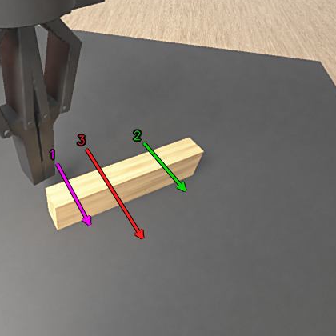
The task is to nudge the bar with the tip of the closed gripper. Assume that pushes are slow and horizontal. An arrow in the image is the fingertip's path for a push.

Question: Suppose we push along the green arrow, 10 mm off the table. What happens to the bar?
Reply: It slides, and turns clockwise by about 35° (seen from above).
